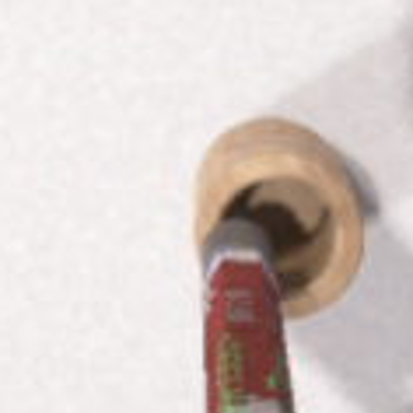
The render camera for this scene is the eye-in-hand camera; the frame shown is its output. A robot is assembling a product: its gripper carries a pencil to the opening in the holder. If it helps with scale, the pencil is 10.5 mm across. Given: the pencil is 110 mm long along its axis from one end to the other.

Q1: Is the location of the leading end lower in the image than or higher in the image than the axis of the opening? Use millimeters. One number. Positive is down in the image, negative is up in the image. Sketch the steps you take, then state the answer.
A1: Leading end at [236, 250], opening at [278, 237]
Gap along the axis ≈ 3.0 mm
Pushed straight in, it lands at [236, 245]
Its miss has a component of 8.8 px down in the image
Scale that way ≈ 6.75 px/mm
Offset = 8.8 / 6.75 = 1.3 mm
Answer: 1.3

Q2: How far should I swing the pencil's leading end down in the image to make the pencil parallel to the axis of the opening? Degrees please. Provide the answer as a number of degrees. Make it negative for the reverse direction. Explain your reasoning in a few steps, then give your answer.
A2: Leading end at [236, 250]
30 mm back along its center line: [244, 344]
If it were straight, that would be at [242, 314]
The difference has a component of 30.5 px down in the image
At about 7.81 px/mm, that's 30.5 / 7.81 = 3.9 mm
Its tail end leans asin(3.9 / 30) = 7° that way, so its leading end points up in the image
Answer: 7
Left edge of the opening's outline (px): [219, 236]
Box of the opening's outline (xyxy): [220, 179, 337, 294]
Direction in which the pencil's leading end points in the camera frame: [0.07, -0.18, 0.98]
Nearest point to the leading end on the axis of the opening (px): [279, 242]
